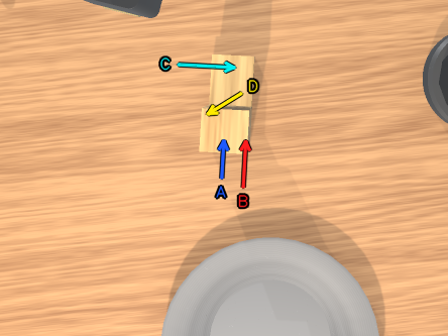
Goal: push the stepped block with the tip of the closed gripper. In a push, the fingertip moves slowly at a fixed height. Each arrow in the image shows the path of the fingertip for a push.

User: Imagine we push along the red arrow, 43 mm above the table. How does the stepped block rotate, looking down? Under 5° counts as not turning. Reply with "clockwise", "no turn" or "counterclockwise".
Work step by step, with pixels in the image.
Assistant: The push goes from (243, 186) to (245, 141).
In the image, it goes mostly up.
The center of mass is at (228, 117).
The push's line passes right of the center of mass.
Pushing up, right of the center of mass, turns it counterclockwise.
Answer: counterclockwise
